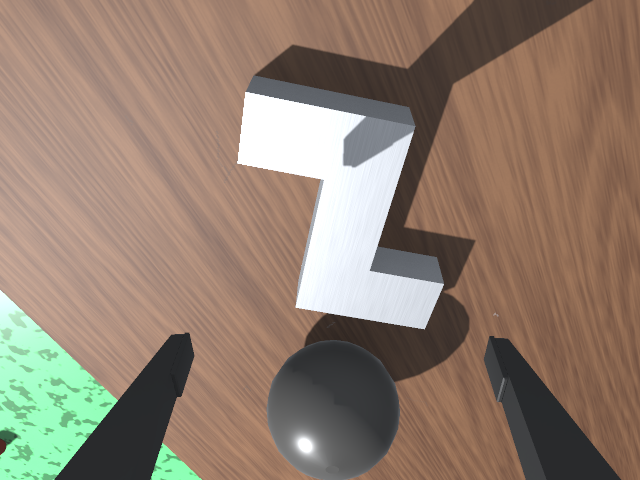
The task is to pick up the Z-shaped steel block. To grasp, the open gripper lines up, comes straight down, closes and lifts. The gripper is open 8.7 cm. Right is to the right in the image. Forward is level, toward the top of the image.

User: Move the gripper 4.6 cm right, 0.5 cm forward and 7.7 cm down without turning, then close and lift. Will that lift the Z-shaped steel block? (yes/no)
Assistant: no
